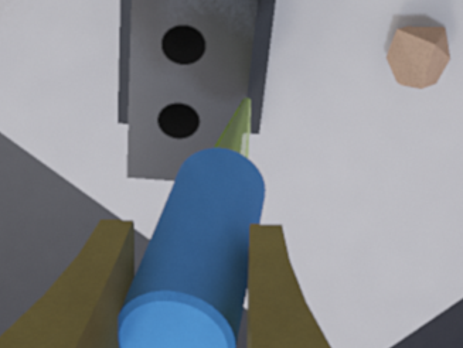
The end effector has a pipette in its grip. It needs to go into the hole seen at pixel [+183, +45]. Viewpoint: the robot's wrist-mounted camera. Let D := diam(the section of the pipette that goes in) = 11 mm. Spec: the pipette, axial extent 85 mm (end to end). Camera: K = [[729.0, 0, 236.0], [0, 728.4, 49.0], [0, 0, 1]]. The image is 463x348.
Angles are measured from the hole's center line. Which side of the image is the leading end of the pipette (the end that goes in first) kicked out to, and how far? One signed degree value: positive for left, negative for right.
-8.5°
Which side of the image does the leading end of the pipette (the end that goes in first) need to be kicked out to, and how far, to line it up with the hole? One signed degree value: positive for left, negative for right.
8.5°
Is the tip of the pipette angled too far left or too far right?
Too far right
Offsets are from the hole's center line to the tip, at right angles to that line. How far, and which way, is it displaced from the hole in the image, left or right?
16.9 mm right
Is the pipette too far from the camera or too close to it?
Too far from the camera, by 13.0 mm.
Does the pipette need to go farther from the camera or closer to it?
Closer to the camera, by 13.0 mm.
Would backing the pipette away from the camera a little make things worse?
Yes
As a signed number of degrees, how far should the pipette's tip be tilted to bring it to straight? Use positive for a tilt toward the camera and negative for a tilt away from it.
+3.5°
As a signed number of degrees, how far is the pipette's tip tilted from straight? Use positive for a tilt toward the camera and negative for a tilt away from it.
-3.5°
